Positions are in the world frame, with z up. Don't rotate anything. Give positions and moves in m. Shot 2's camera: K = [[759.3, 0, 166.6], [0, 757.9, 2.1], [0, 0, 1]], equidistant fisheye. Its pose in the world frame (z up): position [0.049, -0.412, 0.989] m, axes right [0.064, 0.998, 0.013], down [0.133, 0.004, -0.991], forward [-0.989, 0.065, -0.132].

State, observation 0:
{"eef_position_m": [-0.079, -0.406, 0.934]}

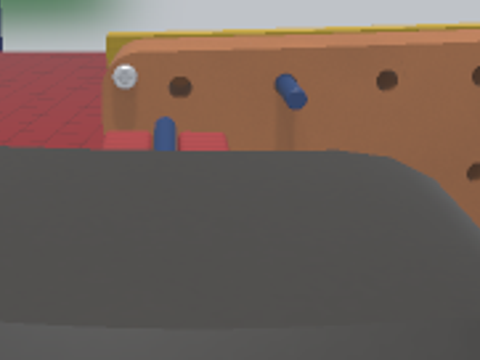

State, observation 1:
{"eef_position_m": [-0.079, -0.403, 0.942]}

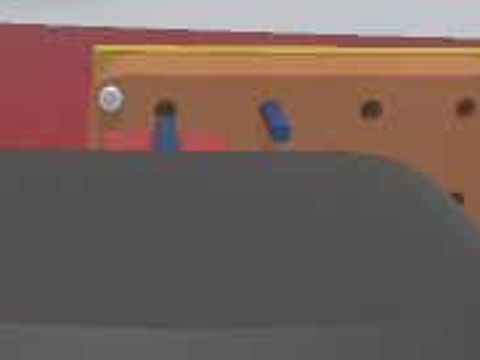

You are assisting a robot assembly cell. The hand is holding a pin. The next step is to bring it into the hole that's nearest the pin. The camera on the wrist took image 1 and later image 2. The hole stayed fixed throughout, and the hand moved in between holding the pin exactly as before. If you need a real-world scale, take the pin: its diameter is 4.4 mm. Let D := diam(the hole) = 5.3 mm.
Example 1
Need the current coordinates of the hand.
[-0.079, -0.403, 0.942]
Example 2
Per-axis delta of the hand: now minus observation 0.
[0.000, 0.003, 0.008]
